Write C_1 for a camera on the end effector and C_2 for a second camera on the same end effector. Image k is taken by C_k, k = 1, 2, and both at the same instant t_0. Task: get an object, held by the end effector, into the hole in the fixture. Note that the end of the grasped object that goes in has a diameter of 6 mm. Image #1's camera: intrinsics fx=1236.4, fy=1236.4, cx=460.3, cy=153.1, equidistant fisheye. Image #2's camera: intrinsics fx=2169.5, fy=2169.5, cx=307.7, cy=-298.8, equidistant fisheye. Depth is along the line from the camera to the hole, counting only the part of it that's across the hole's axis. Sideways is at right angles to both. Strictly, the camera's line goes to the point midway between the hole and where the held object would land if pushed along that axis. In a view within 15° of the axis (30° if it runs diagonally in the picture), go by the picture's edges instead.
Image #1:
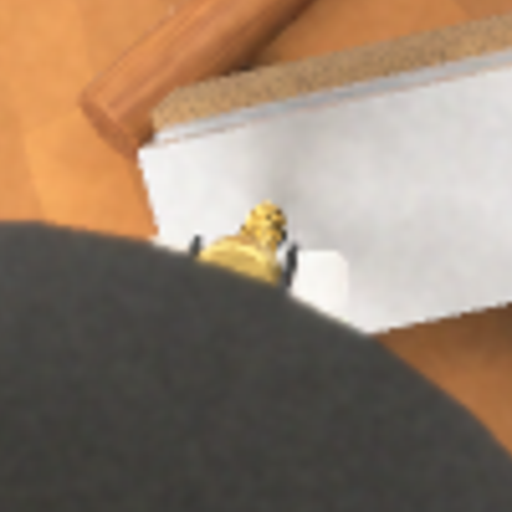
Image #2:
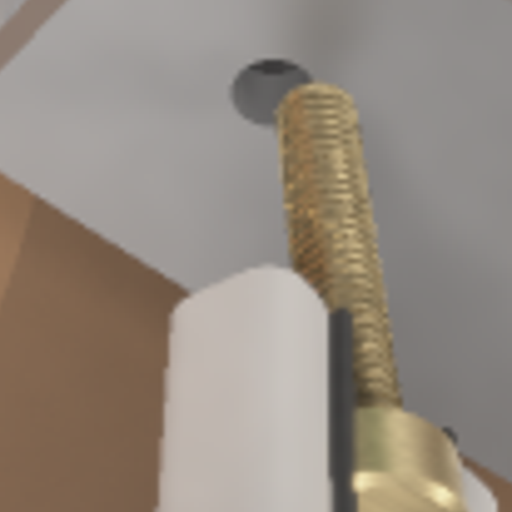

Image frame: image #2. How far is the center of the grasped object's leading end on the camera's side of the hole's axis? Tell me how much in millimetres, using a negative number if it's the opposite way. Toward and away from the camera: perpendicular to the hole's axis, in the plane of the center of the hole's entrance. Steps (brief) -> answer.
Image #2: tip at (316, 113), hole at (273, 93)
Image #1: tip at (267, 221), hole at (266, 234)
Let g be the gap along the axis, d the offset away from image #2's camera, and s the offset to the right in image #2
s ≈ 3.1 mm
In image #2 it looks 1.4 mm out along the axis: 0.61 g + 0.8 d - 0.01 s = 1.4
In image #1 it looks -0.6 mm across the axis (right is positive): 0.97 d + 0.23 s = -0.6
Solving: g = 4.1 mm, d = -1.4 mm
=> 1.4

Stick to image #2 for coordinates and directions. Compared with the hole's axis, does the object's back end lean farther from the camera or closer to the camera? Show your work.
If it were straight, the object would be seen about 38° from end-on
It's seen about 36° from end-on
Its back end leans 38 - 36 = 2° closer to the camera, so its tip points farther from the camera
=> closer

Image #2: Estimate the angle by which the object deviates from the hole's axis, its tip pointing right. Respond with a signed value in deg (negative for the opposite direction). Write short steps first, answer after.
Tip at (316, 113)
30 mm back along its center line: (352, 401)
If it were straight, that would be at (323, 412)
The difference has a component of 29.1 px right
At about 16.53 px/mm, that's 29.1 / 16.53 = 1.8 mm
Its back end leans asin(1.8 / 30) = 3° that way, so its tip points left
=> -3

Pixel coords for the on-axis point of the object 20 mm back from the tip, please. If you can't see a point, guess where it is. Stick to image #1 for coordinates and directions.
(252, 250)

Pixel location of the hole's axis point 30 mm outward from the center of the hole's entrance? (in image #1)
(242, 295)

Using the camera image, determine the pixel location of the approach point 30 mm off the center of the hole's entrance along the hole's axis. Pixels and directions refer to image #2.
(273, 380)

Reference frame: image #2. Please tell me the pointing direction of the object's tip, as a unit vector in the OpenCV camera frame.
[-0.07, -0.42, 0.90]

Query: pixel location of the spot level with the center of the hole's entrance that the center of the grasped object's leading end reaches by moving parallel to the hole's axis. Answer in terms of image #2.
(315, 78)

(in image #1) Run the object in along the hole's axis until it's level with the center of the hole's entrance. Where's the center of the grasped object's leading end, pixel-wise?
(270, 214)

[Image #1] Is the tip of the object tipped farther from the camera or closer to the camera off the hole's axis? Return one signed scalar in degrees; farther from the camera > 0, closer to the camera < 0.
4

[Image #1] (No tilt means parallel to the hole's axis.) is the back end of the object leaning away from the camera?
no
